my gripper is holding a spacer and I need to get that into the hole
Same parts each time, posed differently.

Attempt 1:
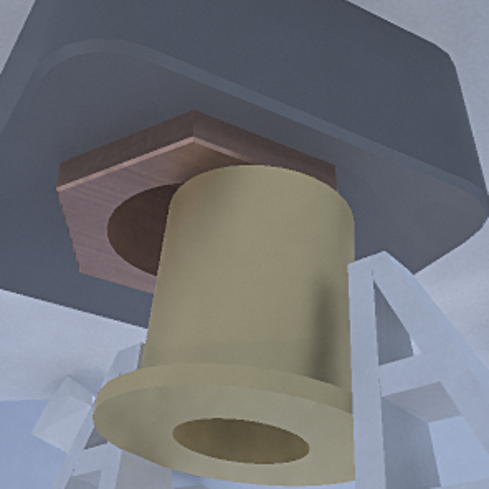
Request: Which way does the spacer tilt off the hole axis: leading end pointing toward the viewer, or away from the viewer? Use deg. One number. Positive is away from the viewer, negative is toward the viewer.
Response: -1.5

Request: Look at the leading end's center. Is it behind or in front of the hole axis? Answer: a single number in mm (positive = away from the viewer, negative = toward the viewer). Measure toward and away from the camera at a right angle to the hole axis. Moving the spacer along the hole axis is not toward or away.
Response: -6.8

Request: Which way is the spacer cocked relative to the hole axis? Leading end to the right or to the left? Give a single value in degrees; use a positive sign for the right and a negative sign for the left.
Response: 5.3
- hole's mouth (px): (197, 237)
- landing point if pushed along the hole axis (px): (259, 209)
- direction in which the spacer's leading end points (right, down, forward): [0.13, -0.80, 0.59]

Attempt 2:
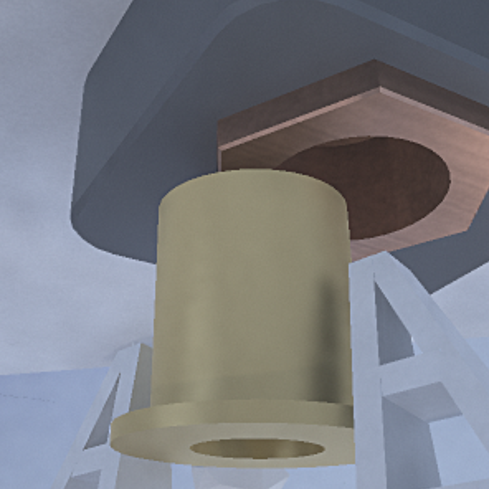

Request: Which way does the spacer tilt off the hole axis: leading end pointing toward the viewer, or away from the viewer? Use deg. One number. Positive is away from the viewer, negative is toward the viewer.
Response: -6.8

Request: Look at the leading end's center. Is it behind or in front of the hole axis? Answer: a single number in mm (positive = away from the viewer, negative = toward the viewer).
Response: -5.1

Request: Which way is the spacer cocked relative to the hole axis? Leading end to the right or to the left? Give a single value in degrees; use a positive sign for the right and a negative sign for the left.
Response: 2.5
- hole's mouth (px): (353, 193)
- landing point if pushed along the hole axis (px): (250, 182)
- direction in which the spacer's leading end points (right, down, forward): [0.02, -0.88, 0.48]

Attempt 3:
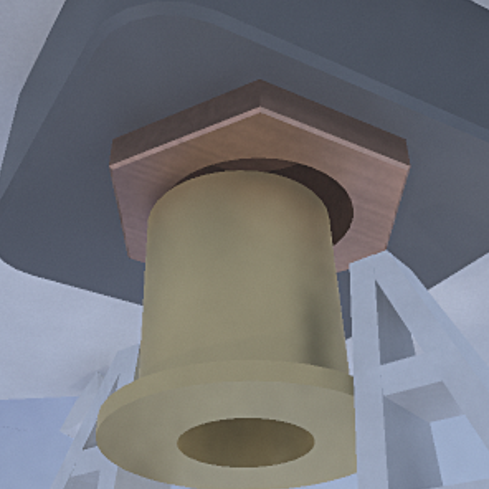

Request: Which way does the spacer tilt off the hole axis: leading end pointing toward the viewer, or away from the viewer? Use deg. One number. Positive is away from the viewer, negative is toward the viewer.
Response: 1.5

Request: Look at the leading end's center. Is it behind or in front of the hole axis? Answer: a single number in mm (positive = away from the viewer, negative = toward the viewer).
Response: 0.9

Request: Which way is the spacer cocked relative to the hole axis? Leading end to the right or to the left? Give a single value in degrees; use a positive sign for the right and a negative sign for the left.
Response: -1.7
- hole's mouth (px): (256, 218)
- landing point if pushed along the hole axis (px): (237, 222)
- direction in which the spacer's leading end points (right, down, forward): [0.01, -0.77, 0.64]

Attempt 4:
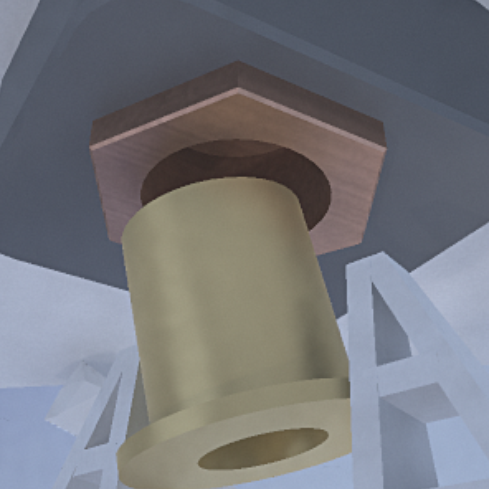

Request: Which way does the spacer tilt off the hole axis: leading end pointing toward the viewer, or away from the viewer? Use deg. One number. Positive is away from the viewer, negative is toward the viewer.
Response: -4.4

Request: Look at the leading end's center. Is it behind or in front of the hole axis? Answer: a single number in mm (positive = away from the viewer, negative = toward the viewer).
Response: 1.3

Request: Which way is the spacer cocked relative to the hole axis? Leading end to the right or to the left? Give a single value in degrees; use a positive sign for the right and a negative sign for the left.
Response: -12.4
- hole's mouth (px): (235, 200)
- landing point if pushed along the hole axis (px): (212, 206)
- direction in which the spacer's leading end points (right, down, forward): [-0.19, -0.82, 0.55]

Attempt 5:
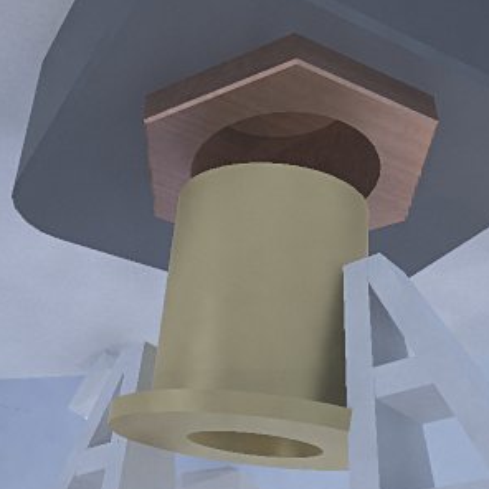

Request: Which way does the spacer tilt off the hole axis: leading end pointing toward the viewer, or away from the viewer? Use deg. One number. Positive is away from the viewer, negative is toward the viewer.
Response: -9.2

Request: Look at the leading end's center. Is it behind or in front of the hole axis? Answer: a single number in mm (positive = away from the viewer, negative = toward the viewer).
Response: -2.0

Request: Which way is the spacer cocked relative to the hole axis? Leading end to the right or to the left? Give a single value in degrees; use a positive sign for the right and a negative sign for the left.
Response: 5.8
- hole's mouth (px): (284, 175)
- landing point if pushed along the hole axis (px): (270, 166)
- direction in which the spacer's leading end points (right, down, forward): [0.12, -0.87, 0.47]

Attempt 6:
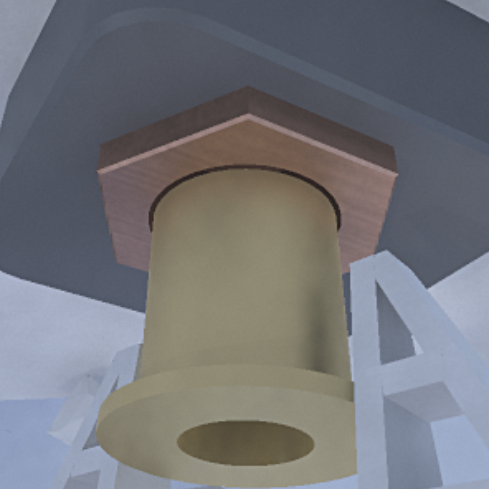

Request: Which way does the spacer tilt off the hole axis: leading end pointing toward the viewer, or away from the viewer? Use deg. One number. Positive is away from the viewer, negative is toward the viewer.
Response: 0.0

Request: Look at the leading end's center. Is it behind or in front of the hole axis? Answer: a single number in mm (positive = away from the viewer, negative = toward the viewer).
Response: 0.0

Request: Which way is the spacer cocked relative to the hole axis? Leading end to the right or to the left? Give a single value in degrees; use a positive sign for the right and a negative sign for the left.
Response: 0.0
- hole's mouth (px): (244, 224)
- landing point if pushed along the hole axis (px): (244, 224)
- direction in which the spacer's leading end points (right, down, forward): [0.04, -0.78, 0.62]

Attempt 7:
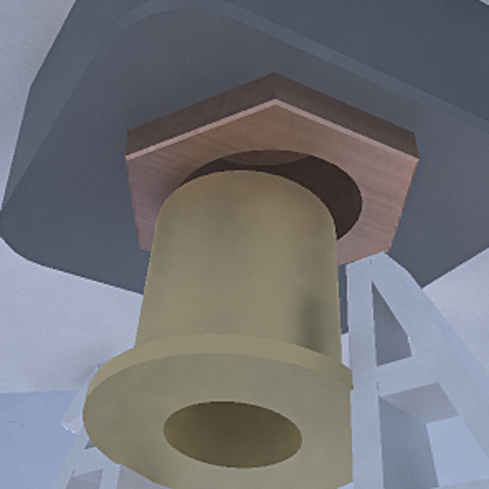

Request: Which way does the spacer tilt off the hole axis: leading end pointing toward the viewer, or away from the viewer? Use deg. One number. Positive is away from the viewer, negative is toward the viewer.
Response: 7.8

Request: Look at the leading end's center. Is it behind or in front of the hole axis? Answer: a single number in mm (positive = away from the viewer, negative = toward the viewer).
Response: 1.3

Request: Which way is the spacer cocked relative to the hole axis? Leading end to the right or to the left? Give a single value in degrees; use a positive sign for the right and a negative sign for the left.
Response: 2.9
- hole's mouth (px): (266, 209)
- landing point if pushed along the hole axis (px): (244, 215)
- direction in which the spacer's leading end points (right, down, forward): [0.10, -0.69, 0.71]

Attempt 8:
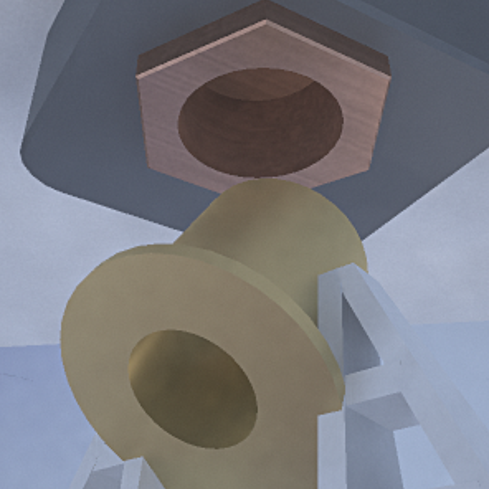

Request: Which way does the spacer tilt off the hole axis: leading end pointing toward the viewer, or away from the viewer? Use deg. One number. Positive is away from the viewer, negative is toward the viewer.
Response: 28.5

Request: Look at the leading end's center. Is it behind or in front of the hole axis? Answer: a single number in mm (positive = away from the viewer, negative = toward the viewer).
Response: 1.1

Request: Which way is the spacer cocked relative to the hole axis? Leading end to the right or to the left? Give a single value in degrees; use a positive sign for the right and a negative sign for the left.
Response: 20.4
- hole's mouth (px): (259, 127)
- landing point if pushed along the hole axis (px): (274, 132)
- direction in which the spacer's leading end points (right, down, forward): [0.42, -0.38, 0.82]
